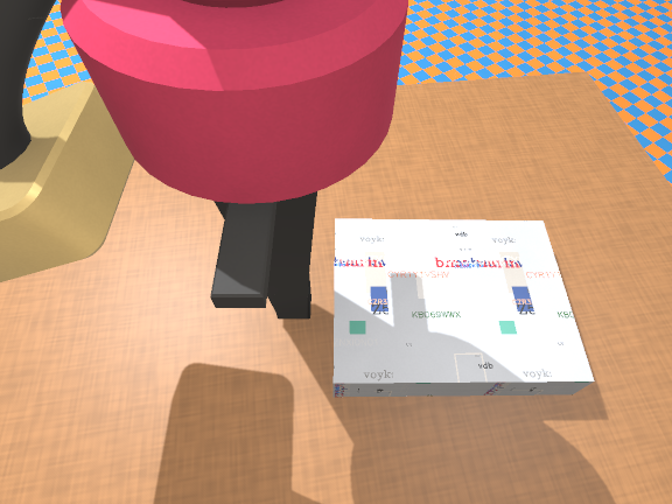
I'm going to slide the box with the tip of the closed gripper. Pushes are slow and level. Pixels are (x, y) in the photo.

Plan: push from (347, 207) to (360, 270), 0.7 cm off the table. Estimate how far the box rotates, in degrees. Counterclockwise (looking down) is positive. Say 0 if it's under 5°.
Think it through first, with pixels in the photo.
In the photo, it goes mostly down.
The center of mass is at (446, 301). Projected to the push's height, it's at (445, 305).
The push's line passes left of the center of mass.
Pushing down, left of the center of mass, turns it counterclockwise.
Answer: 18
